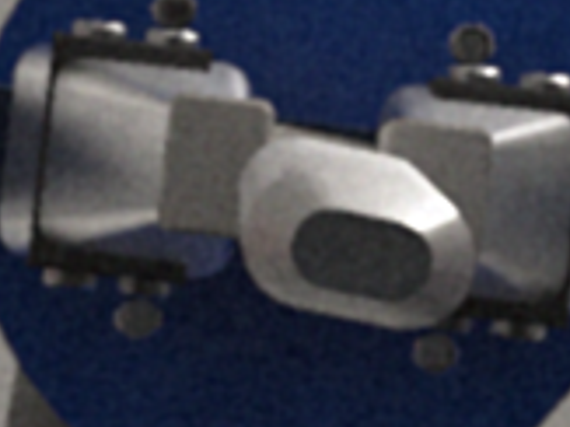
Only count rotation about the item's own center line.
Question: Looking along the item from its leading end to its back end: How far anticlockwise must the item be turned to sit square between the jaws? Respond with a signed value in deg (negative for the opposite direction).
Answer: +5.4
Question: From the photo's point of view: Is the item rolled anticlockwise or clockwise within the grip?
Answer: clockwise
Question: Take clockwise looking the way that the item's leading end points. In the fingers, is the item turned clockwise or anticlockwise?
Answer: anticlockwise
